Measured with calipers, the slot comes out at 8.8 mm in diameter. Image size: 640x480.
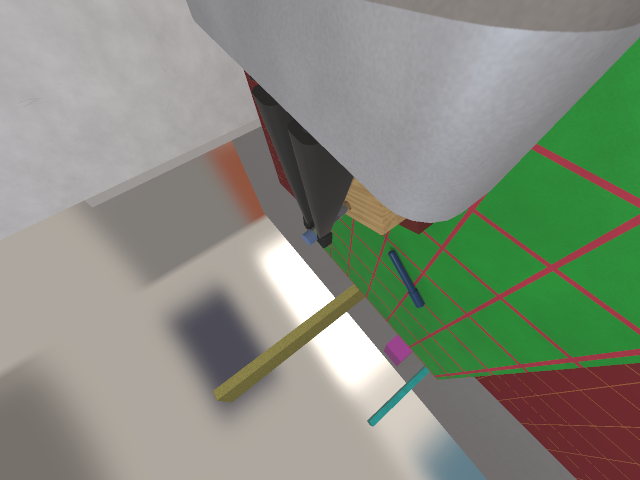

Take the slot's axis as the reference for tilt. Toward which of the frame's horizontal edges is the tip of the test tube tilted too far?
Toward the top edge
